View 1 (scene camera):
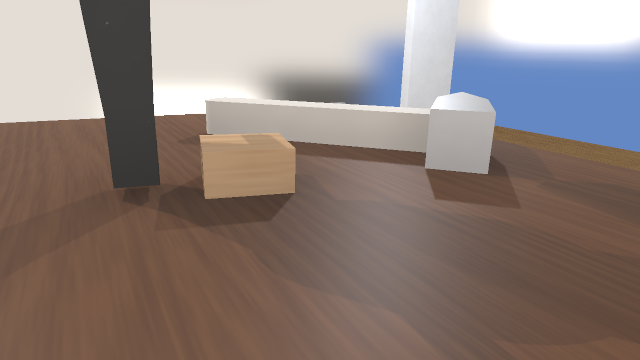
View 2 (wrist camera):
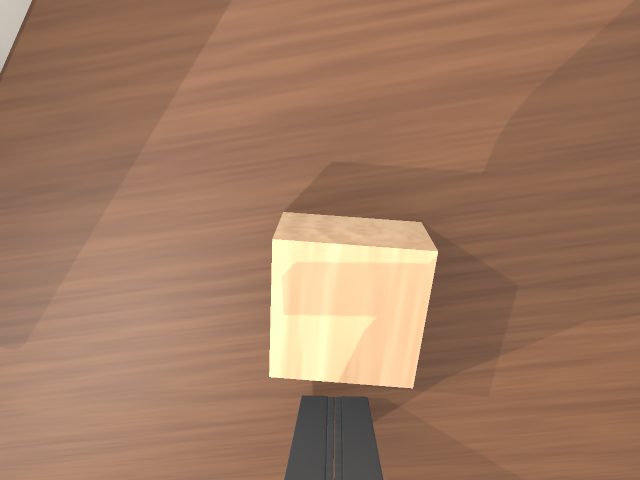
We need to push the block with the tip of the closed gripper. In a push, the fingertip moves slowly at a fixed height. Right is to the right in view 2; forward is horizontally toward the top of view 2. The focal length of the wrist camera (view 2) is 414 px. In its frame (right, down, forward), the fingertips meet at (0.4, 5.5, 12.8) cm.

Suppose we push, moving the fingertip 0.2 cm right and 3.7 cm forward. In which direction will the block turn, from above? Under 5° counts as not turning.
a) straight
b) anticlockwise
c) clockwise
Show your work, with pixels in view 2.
The push goes from (334, 418) to (344, 315).
In view 2, it goes mostly up.
The center of mass is at (346, 298). Projected to the push's height, it's at (346, 288).
The push's line passes through the center of mass.
Pushing up, through the center of mass, slides it with almost no turn.
Answer: a
